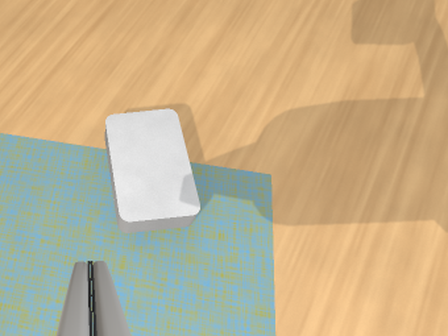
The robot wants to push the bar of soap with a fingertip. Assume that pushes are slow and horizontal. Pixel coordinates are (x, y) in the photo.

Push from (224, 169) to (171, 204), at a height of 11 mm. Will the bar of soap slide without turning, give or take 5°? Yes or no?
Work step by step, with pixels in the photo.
In the photo, it goes mostly left.
The center of mass is at (148, 168).
The push's line passes below the center of mass.
Pushing left, below the center of mass, turns it clockwise.
Answer: No
